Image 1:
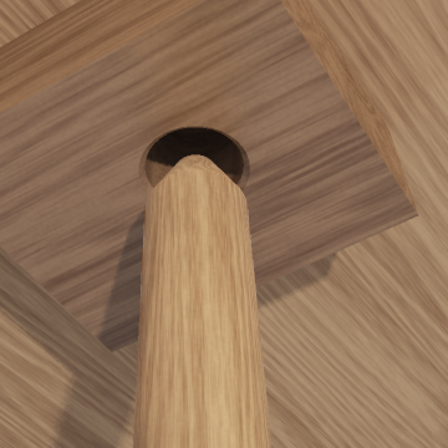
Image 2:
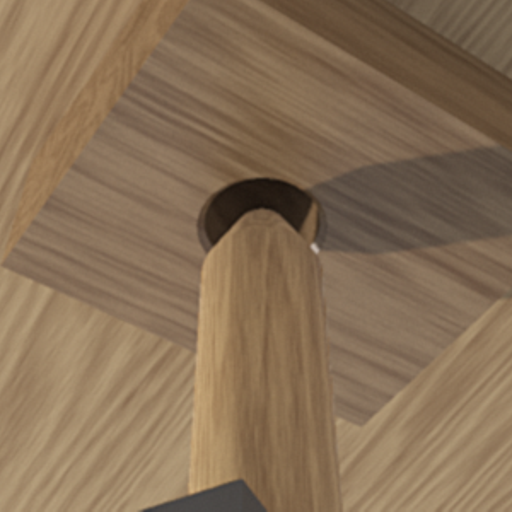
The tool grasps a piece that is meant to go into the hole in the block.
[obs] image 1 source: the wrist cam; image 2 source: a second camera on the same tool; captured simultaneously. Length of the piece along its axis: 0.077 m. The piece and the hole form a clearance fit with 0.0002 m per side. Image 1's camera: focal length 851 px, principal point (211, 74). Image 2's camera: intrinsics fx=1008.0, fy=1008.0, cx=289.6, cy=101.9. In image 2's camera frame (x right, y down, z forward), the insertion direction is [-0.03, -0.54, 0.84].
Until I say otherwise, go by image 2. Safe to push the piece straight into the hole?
Yes. It's lined up and straight, so guide it straight in.
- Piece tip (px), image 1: (195, 171)
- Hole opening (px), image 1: (194, 170)
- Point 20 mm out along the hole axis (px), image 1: (196, 241)
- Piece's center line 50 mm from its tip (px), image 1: (200, 382)
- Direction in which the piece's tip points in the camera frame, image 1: [-0.03, -0.54, 0.84]
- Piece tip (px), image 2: (261, 228)
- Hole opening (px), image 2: (262, 228)
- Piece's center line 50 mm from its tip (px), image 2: (264, 480)
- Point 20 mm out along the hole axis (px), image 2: (263, 312)
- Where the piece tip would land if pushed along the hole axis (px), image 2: (261, 227)
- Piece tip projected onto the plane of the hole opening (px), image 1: (195, 170)

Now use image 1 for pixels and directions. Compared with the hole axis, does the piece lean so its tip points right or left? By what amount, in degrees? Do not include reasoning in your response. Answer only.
0 degrees
